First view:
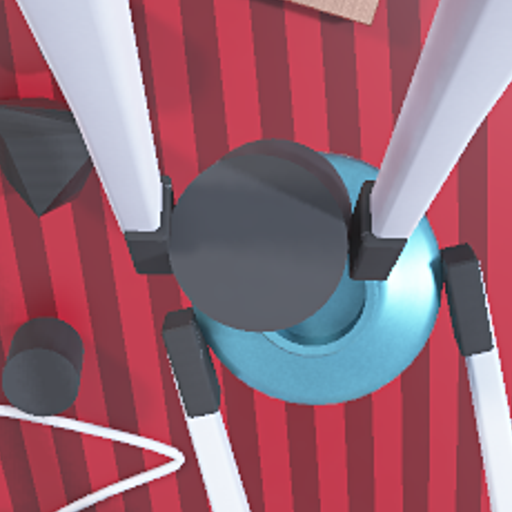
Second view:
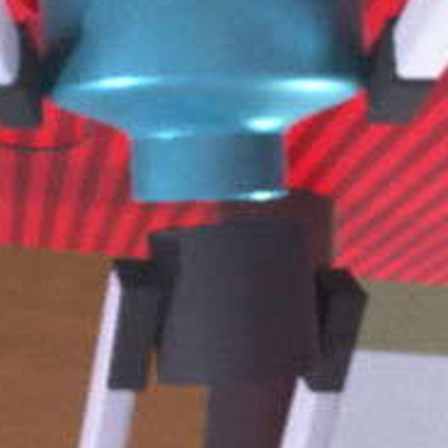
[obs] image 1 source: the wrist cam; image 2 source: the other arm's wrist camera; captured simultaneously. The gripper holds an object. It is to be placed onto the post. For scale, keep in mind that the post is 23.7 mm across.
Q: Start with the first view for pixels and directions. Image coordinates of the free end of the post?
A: [312, 293]
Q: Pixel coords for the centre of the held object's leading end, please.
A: [273, 216]
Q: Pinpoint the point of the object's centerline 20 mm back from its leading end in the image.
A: [260, 238]
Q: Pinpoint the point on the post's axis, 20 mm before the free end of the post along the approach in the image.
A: [307, 310]
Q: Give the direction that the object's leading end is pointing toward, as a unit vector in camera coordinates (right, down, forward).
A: [0.15, -0.28, 0.95]
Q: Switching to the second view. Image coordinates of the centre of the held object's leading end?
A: [226, 225]
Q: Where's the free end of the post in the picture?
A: [209, 197]
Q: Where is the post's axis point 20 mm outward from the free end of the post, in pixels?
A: [214, 327]
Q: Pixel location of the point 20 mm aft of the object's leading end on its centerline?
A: [237, 345]
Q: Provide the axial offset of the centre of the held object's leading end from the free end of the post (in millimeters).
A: 5 mm
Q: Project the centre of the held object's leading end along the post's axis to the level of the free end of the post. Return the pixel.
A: [225, 194]
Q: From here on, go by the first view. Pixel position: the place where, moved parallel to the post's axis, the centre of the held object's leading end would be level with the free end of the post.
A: [276, 214]
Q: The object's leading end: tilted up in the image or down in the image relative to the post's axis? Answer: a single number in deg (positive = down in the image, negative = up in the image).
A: -6
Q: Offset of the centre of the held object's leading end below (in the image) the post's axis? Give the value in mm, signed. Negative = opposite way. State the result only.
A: -14
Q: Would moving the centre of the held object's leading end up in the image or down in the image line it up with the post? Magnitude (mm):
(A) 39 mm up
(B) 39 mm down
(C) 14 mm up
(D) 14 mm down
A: D
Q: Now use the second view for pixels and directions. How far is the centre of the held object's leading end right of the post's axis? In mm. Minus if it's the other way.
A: 2
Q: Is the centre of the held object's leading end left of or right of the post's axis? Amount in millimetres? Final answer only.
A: right, 2 mm
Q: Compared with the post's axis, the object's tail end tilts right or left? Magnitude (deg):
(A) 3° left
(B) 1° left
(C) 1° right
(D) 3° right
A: D
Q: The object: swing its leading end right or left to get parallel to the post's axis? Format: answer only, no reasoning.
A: right
